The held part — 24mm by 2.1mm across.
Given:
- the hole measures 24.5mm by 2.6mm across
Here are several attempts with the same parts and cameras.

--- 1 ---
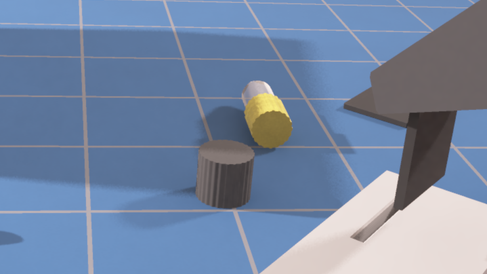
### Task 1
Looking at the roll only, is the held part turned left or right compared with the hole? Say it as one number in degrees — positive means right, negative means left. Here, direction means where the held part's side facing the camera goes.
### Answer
0
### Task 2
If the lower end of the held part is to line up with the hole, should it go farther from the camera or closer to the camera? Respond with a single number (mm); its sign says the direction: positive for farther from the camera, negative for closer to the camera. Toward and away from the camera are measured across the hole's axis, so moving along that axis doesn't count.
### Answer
2
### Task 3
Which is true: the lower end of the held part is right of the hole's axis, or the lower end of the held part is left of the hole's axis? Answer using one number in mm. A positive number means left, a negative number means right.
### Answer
-7
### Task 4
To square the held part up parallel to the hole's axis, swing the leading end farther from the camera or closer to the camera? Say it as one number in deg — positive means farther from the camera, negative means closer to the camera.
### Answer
2

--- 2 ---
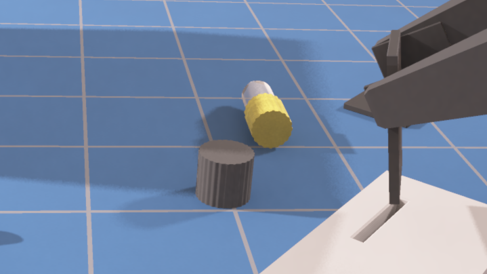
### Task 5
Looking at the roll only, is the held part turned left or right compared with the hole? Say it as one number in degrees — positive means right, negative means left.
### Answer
22
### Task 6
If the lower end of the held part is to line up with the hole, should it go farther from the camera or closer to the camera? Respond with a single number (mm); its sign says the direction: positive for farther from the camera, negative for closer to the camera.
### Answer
1
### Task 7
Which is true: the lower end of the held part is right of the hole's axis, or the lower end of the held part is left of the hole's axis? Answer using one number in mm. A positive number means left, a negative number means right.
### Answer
-2
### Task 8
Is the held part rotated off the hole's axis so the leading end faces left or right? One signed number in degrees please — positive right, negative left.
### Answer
10
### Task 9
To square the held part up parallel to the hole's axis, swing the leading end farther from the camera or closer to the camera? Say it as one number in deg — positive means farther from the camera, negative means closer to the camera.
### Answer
4

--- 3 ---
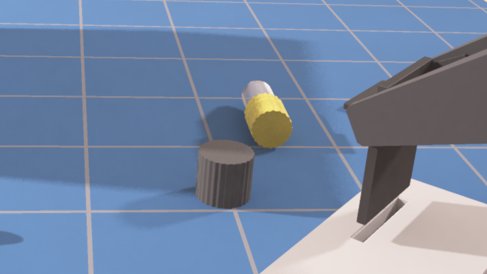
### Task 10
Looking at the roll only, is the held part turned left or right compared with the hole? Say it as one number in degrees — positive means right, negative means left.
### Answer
0
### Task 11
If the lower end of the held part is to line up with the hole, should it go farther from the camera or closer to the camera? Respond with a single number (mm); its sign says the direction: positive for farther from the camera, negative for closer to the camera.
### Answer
0
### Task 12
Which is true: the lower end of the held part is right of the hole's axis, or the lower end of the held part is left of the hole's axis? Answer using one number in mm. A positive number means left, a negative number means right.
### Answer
0
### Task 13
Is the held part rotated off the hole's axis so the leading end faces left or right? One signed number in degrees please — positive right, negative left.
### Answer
0
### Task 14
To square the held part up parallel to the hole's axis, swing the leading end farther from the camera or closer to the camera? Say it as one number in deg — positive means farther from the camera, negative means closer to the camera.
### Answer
0

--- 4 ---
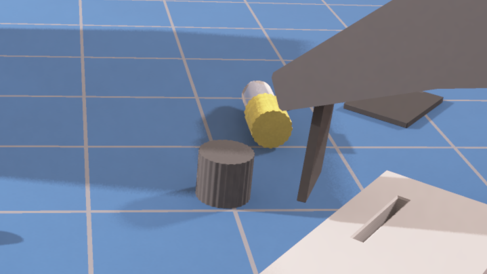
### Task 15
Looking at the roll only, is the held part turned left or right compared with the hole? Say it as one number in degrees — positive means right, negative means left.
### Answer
19
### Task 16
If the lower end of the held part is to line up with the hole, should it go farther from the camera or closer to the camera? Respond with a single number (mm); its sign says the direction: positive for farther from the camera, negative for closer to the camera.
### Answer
-6
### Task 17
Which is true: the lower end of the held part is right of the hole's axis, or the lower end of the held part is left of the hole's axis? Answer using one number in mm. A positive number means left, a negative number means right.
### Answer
17
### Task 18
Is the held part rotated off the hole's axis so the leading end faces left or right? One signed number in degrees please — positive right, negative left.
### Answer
-3
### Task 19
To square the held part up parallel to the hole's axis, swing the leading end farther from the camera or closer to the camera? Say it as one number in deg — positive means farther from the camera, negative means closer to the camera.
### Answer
8

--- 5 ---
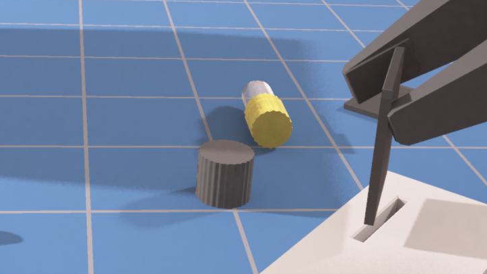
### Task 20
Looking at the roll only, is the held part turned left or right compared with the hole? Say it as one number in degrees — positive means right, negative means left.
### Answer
18
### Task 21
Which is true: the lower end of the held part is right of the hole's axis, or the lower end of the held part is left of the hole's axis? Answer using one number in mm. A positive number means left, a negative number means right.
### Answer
2
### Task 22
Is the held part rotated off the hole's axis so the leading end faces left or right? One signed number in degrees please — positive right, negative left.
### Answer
1
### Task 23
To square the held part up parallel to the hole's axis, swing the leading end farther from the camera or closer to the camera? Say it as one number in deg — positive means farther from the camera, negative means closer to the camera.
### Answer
-3

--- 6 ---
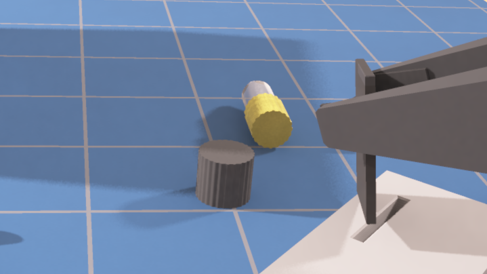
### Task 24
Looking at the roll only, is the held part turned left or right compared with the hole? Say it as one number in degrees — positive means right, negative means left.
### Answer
30
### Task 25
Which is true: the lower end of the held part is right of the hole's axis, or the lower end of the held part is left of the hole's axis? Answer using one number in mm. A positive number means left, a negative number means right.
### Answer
4
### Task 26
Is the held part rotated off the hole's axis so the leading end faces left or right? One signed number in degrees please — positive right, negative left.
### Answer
9
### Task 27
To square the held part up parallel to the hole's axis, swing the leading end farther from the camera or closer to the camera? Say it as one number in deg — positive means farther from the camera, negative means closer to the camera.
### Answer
10

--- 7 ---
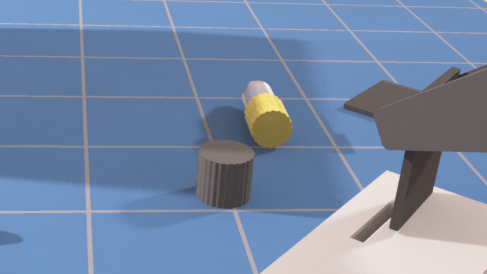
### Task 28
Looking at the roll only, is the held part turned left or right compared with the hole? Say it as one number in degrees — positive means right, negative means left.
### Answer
3
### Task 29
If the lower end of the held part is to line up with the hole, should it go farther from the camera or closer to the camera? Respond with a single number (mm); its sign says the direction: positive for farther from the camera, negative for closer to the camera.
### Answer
-5
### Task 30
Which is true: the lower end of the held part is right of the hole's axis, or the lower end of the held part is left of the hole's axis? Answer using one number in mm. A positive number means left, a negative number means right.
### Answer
-6
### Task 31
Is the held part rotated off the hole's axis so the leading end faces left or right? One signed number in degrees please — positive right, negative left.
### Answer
-2
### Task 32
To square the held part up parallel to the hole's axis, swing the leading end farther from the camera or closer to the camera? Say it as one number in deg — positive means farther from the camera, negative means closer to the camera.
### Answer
1

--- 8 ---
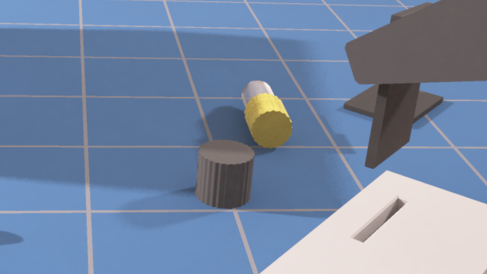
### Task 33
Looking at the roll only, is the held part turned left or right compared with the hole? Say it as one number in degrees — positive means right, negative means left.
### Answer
5
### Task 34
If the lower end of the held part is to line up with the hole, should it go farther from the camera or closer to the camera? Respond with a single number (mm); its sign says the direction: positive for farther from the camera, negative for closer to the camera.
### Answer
2
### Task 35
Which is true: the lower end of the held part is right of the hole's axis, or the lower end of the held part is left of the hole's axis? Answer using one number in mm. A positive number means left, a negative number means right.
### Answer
1
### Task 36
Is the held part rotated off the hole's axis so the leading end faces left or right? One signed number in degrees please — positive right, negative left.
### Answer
-1
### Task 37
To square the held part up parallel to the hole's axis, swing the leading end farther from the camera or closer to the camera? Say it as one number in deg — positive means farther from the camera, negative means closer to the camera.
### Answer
7
